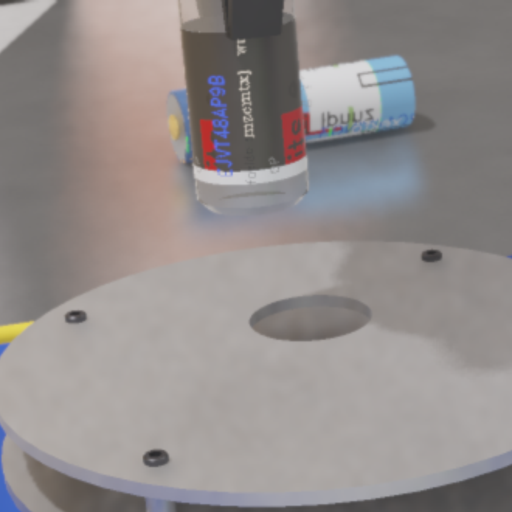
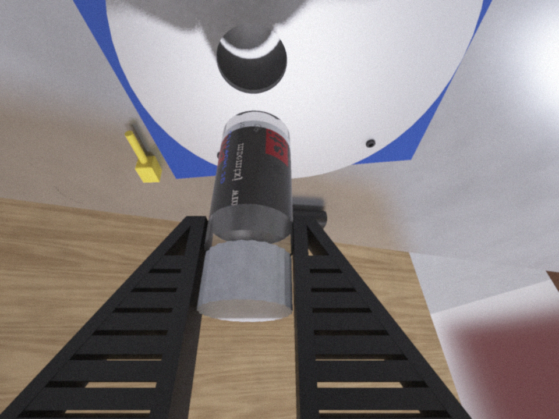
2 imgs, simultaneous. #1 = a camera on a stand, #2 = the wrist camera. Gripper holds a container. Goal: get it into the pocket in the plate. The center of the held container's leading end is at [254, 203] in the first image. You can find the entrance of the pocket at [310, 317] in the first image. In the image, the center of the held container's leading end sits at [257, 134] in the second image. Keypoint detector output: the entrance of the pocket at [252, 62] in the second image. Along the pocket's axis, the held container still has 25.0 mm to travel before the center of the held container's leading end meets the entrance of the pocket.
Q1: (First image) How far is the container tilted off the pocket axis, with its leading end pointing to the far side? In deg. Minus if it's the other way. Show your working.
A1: If it were straight, the container would be seen about 72° from end-on
It's seen about 75° from end-on
Its tail end leans 75 - 72 = 3° to the far side, so its leading end points to the near side
Answer: -3
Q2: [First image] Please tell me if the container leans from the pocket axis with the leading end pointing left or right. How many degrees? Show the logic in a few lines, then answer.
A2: Leading end at [254, 203]
20 mm back along its center line: [244, 98]
If it were straight, that would be at [245, 100]
The difference has a component of 0.8 px left
At about 5.41 px/mm, that's 0.8 / 5.41 = 0.1 mm
Its tail end leans asin(0.1 / 20) = 0° that way
Answer: 0°
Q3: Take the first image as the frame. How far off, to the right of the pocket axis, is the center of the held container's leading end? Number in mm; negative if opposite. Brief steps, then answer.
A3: Leading end at [254, 203], pocket at [310, 317]
Gap along the axis ≈ 25.0 mm
Pushed straight in, it lands at [264, 325]
Its miss has a component of 47.1 px left
Scale that way ≈ 5.15 px/mm
Offset = 47.1 / 5.15 = 9.1 mm
Answer: -9.1
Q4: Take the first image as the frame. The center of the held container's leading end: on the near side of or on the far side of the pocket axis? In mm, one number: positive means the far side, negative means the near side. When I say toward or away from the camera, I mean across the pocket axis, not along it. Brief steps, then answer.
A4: The first image: leading end at [254, 203], pocket at [310, 317]
The second image: leading end at [257, 134], pocket at [252, 62]
Let g be the gap along the axis, d the offset away from the first image's camera, and s the offset to the right in the first image
s ≈ -9.1 mm
In the first image it looks 22.3 mm out along the axis: 0.93 g + 0.37 d = 22.3
In the second image it looks 1.1 mm across the axis (right is positive): -0.99 d + 0.14 s = 1.1
Solving: g = 24.9 mm, d = -2.4 mm
Answer: -2.4
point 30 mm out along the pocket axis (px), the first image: [300, 170]
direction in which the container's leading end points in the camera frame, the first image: [0.07, 0.94, 0.33]
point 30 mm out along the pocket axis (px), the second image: [253, 120]
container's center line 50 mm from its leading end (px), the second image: [247, 288]
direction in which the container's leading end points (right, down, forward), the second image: [0.00, -0.84, 0.55]
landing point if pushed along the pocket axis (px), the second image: [255, 87]
